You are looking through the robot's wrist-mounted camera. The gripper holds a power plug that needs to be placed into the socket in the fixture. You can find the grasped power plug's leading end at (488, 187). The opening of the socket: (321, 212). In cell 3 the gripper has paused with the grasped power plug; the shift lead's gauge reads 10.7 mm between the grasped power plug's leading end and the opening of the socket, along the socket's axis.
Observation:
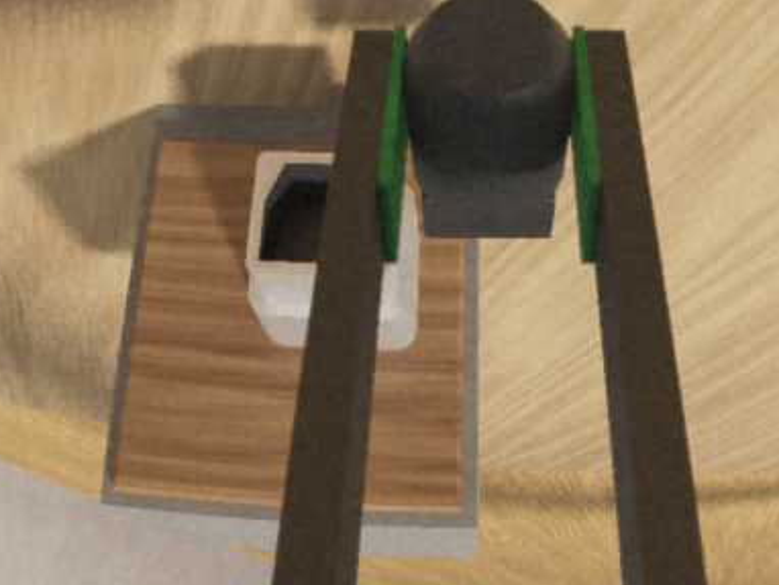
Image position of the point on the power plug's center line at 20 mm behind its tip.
(489, 108)
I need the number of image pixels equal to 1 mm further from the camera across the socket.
6.7
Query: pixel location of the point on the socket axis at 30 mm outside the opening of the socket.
(287, 105)
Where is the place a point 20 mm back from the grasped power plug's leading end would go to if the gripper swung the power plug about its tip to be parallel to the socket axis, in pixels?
(488, 111)
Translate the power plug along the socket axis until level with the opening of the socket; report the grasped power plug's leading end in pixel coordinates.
(487, 220)
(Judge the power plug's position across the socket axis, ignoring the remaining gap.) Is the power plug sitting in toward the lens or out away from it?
in
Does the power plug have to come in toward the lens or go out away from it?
out
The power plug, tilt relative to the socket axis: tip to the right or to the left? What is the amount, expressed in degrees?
0 degrees
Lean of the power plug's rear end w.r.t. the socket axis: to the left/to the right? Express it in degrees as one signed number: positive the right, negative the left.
0
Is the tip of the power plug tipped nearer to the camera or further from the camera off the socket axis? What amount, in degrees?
1 degree nearer
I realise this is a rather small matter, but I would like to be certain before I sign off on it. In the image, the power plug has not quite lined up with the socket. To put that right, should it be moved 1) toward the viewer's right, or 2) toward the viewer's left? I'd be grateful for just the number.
2
